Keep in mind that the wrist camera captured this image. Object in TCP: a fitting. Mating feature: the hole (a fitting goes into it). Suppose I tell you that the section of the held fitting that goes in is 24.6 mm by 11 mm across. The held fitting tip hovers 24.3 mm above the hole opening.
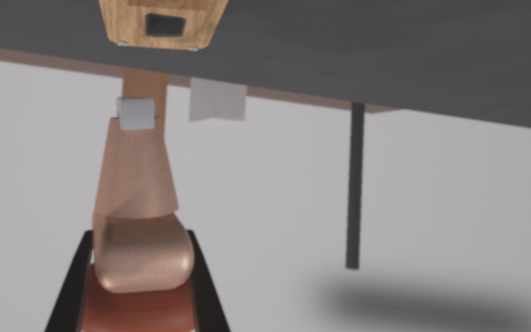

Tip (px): (134, 97)
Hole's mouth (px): (164, 26)
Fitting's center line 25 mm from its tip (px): (135, 171)
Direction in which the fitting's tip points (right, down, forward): [-0.01, -0.99, -0.13]
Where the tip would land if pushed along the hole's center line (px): (139, 27)
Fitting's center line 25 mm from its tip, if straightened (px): (129, 172)
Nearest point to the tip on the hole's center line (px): (160, 98)

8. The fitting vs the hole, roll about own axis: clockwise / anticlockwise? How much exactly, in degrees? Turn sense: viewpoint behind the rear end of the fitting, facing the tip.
7° clockwise

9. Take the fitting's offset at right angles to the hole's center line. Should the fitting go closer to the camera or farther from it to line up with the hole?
Closer

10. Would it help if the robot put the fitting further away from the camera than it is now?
No

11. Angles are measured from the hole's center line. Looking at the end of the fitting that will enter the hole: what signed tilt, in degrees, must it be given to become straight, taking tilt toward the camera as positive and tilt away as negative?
-11°

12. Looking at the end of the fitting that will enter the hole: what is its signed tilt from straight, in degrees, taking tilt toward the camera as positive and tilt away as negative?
11°
